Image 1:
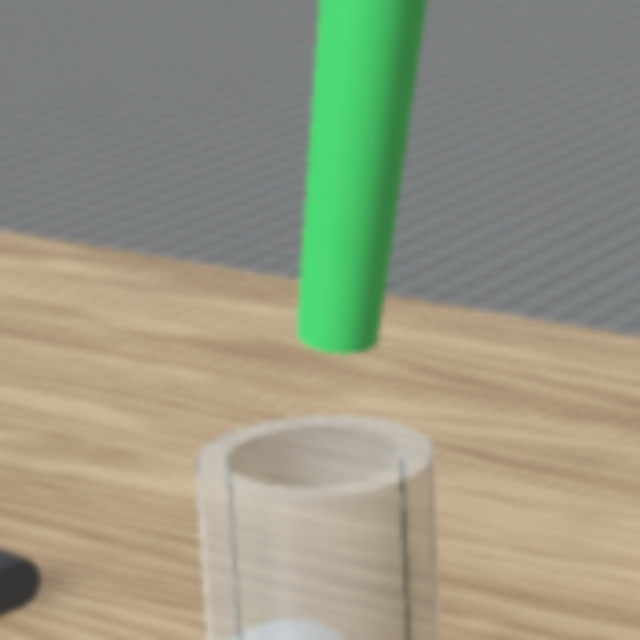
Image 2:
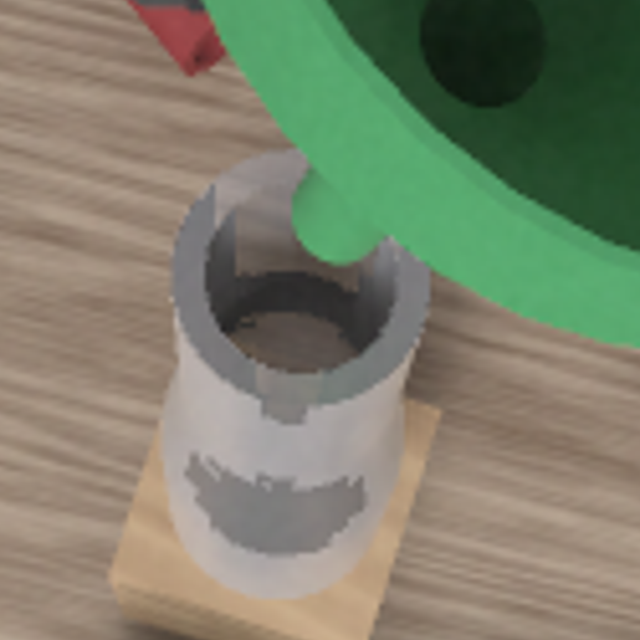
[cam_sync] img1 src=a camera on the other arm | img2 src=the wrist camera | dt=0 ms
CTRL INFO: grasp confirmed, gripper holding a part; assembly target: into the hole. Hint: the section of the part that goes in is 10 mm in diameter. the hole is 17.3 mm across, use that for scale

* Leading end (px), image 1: x=337, y=335
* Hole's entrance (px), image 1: x=315, y=455
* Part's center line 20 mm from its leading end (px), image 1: x=357, y=152
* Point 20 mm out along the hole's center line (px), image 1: x=306, y=267
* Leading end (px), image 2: x=337, y=214
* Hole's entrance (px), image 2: x=301, y=277
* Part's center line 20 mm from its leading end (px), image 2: x=402, y=136
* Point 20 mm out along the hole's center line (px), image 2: x=311, y=193
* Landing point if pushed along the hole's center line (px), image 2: x=329, y=266
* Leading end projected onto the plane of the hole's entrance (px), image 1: x=343, y=453

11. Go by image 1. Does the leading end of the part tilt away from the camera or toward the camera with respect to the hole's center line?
Away

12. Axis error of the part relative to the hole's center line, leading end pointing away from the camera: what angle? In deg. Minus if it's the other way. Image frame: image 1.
8.0

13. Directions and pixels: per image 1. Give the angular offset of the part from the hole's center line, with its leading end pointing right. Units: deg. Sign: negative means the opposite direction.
-7.7

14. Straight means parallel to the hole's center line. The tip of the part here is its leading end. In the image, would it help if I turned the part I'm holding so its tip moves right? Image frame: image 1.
Yes

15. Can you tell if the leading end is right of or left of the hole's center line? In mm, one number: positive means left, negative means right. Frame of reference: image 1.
-3

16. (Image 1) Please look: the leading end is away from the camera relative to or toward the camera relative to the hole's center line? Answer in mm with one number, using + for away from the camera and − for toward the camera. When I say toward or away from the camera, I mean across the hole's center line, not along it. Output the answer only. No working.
0
